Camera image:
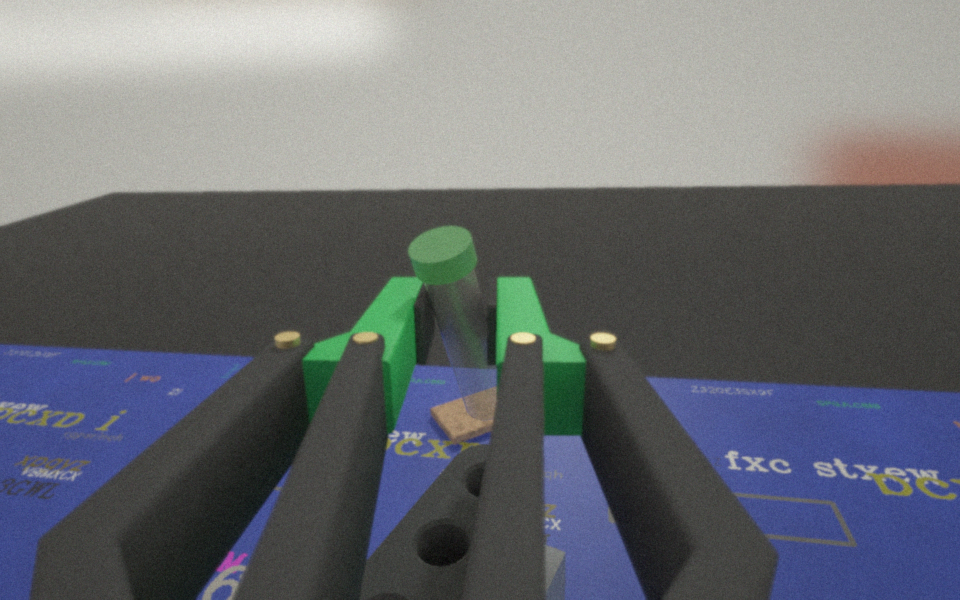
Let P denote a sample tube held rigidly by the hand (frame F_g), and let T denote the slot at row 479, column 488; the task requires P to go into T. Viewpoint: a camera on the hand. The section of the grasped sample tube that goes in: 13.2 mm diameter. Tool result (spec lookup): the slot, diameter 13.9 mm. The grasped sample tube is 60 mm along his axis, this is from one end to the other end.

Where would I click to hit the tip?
[487, 405]

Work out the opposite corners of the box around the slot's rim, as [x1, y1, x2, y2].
[465, 463, 511, 496]

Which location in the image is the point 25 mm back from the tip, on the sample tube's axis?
[470, 347]

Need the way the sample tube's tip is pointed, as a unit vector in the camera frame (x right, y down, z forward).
[0.20, 0.77, 0.60]

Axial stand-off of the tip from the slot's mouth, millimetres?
15.7 mm

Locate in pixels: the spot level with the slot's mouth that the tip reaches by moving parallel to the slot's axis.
[489, 446]

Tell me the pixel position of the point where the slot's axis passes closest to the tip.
[485, 435]

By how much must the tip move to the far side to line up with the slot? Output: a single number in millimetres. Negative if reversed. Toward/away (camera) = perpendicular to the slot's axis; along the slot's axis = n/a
-15.0

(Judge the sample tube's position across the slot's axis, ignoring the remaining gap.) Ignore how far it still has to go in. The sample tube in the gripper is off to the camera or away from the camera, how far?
Away from the camera, 15.0 mm.

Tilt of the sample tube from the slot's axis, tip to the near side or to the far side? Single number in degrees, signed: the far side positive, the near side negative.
+14

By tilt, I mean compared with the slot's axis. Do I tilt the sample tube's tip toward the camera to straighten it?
Yes.

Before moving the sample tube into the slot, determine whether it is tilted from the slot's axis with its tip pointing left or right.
Right

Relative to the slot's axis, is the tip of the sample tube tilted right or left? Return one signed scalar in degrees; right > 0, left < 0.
+9
